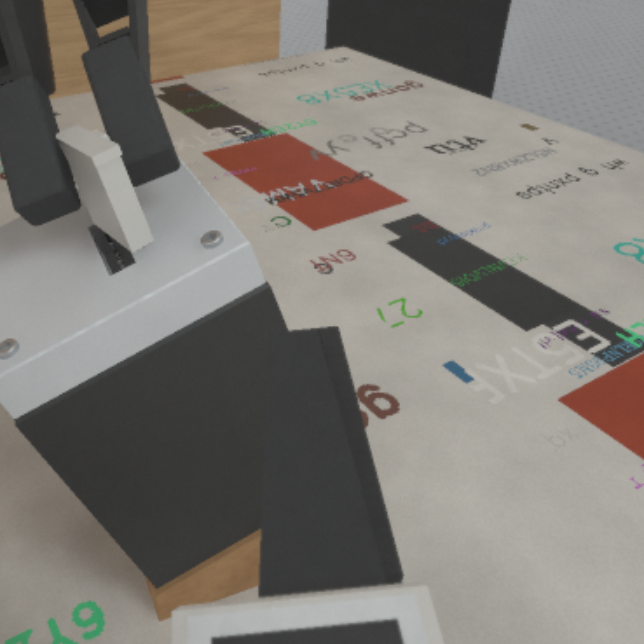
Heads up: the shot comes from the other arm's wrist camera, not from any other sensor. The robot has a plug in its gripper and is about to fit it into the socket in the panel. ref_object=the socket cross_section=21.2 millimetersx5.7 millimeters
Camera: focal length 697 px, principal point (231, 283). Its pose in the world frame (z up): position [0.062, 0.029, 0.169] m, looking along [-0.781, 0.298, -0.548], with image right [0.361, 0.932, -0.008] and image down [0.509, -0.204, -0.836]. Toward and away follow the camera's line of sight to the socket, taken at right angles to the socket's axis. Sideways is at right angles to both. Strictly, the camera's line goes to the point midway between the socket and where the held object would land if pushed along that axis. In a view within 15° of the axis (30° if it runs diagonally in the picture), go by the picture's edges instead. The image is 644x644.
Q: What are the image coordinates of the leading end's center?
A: (123, 232)
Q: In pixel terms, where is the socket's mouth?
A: (110, 244)
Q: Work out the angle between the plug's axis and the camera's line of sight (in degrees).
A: 65 degrees
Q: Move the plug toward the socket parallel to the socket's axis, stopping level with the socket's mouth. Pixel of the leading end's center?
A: (125, 237)
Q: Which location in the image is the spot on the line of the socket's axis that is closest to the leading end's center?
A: (108, 239)
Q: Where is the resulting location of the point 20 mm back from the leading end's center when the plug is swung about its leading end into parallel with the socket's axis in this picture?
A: (78, 151)
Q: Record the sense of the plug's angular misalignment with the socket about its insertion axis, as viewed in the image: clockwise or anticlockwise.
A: anticlockwise
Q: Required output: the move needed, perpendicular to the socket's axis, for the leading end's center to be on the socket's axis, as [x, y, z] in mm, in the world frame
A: [-0.3, -3.1, -1.1]
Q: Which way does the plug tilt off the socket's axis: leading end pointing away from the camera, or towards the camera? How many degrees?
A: Towards, 5 degrees
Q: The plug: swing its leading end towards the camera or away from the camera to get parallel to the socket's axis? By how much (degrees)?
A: Away, 5 degrees
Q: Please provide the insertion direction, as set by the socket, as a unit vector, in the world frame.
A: [0.00, 0.34, -0.94]
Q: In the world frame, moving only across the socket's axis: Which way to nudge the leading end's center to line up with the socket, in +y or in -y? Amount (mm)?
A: -y, 3.1 mm
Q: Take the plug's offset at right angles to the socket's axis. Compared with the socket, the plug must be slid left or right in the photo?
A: Left
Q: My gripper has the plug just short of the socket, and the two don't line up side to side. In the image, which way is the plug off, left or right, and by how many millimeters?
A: Right, 3.3 mm
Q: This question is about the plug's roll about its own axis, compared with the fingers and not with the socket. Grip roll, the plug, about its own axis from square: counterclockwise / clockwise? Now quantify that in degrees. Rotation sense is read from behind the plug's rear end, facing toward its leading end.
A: Counterclockwise, 23 degrees
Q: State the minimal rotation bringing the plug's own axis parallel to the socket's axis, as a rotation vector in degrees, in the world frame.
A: [5, 5, 2]
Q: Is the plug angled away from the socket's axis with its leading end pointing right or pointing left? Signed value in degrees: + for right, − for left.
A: -5
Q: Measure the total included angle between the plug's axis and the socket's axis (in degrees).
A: 8 degrees
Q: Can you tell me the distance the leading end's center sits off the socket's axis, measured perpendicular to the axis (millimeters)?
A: 3.3 mm
